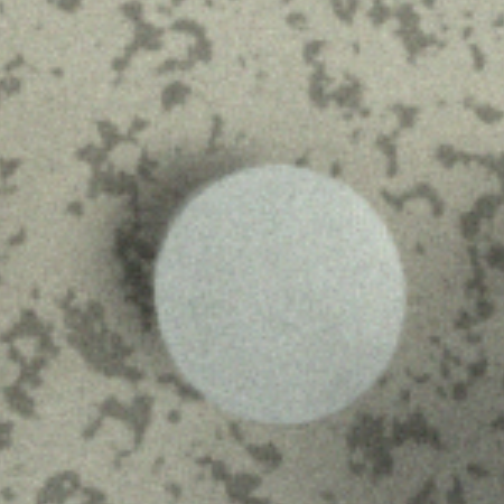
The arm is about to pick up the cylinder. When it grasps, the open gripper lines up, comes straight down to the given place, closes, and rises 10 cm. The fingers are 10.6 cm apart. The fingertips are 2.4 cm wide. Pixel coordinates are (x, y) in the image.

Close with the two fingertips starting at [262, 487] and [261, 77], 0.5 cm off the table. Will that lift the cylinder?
Yes.
